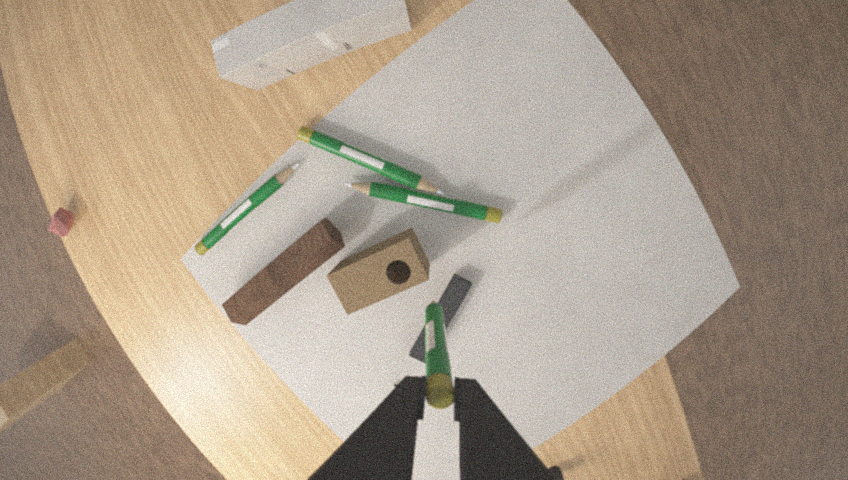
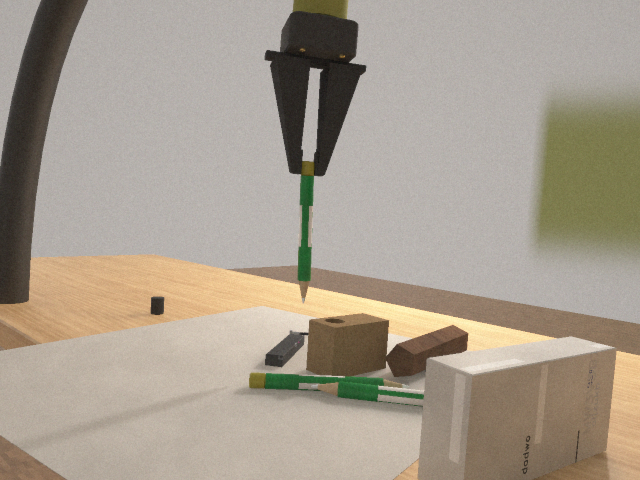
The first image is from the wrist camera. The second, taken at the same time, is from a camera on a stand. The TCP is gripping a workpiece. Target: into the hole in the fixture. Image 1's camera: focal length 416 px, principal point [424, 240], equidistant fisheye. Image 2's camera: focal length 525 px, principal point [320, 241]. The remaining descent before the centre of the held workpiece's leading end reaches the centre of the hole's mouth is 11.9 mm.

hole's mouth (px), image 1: [398, 272]
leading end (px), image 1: [433, 300]
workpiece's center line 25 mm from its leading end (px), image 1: [434, 313]
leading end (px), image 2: [303, 303]
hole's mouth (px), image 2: [334, 320]
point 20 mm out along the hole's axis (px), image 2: [336, 298]
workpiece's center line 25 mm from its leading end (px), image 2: [304, 276]
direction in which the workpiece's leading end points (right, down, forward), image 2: [-0.03, 1.00, 0.09]
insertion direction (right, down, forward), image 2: [-0.06, 1.00, 0.07]
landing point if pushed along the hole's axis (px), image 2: [302, 316]
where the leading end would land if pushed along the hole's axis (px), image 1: [433, 295]
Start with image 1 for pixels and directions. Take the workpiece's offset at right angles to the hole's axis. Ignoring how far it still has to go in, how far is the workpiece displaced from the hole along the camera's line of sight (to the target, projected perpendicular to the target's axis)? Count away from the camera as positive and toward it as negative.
+13 mm
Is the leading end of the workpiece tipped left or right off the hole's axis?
left
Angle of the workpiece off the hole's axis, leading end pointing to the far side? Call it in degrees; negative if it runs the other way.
1
